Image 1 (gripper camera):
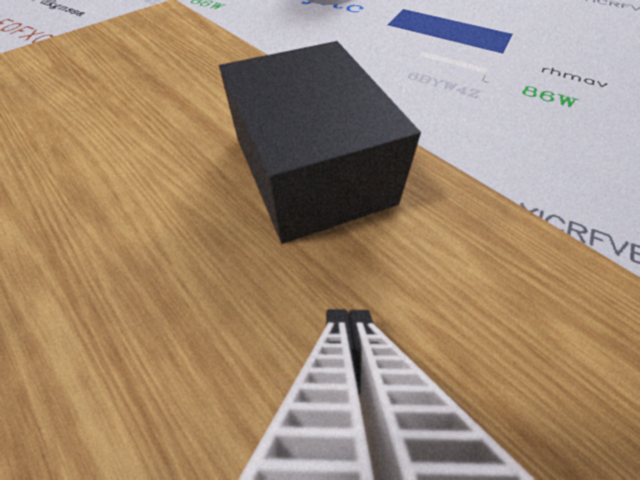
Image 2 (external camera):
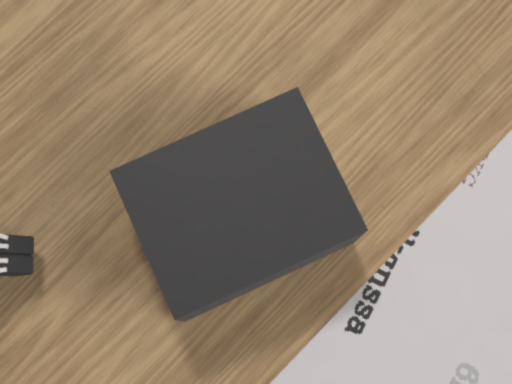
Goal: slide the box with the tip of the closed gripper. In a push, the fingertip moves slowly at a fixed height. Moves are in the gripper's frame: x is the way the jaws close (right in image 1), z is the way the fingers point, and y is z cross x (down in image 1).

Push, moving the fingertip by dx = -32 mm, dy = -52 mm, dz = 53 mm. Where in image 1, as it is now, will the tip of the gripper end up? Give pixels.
(282, 189)

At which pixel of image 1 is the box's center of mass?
(311, 136)

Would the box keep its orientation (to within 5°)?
No

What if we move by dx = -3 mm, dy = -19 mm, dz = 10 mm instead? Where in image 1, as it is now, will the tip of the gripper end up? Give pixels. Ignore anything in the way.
(339, 276)
